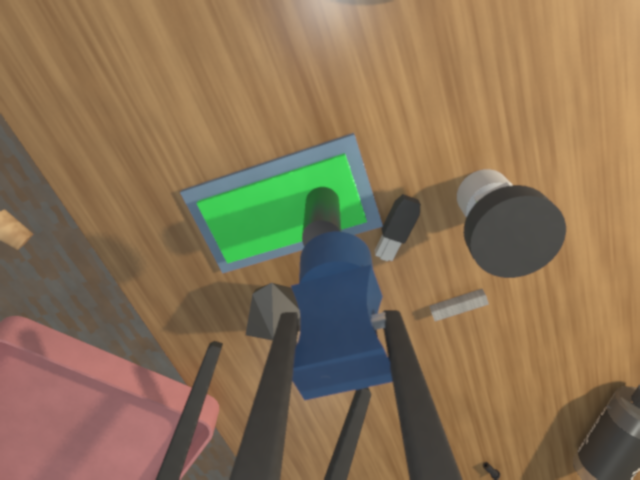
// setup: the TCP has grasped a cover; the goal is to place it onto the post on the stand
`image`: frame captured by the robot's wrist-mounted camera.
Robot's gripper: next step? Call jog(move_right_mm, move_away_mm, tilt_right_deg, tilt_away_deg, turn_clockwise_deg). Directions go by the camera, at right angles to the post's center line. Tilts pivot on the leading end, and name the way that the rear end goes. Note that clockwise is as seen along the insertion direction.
jog(-6.6, 3.6, -1, -8, 0)
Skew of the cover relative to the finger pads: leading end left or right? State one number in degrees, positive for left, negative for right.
1
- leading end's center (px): [335, 259]
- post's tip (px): [321, 238]
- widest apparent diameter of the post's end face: 40 px
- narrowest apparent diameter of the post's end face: 35 px
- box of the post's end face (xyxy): [301, 220, 341, 255]
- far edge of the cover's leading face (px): [335, 286]
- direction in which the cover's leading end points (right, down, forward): [-0.01, -0.60, 0.80]
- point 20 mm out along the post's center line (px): [321, 258]
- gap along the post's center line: 27 mm
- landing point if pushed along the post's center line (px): [334, 232]
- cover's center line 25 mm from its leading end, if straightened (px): [336, 291]
